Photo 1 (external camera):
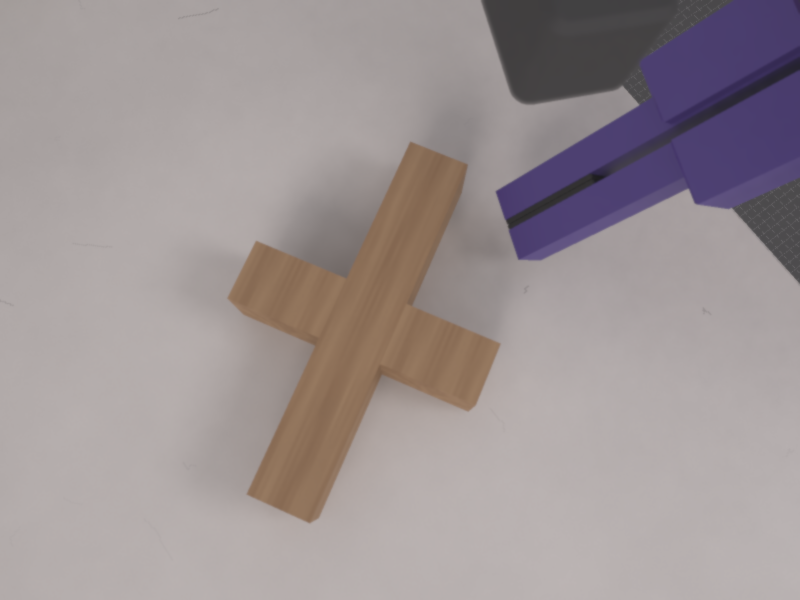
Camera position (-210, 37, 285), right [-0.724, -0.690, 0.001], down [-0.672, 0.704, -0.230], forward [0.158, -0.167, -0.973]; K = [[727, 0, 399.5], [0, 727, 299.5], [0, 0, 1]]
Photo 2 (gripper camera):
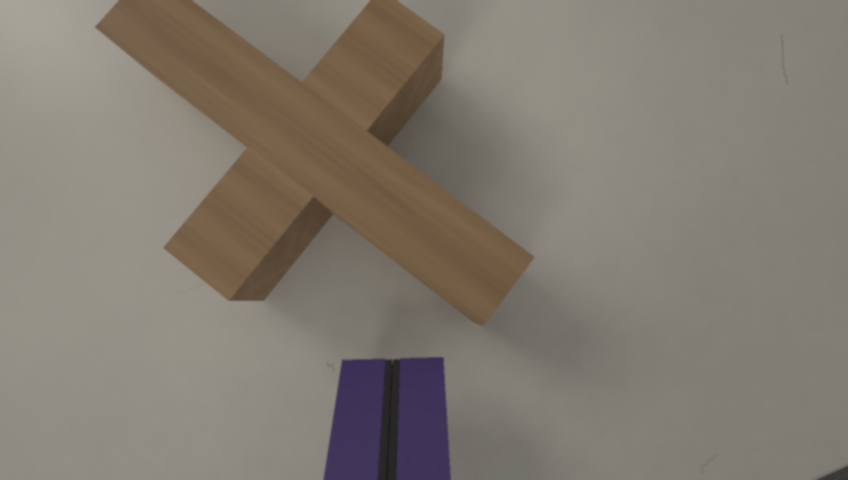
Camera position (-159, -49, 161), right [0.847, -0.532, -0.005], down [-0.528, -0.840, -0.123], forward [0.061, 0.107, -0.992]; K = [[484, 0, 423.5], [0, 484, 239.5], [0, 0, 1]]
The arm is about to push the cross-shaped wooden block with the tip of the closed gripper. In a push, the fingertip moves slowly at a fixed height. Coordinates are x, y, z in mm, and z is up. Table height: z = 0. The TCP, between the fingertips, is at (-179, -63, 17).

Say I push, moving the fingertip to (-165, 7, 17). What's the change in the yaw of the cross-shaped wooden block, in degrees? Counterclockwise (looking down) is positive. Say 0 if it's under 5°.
0

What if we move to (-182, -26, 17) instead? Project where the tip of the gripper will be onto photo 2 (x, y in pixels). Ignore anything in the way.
(321, 273)

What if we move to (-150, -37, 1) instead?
(429, 253)

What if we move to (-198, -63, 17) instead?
(338, 411)
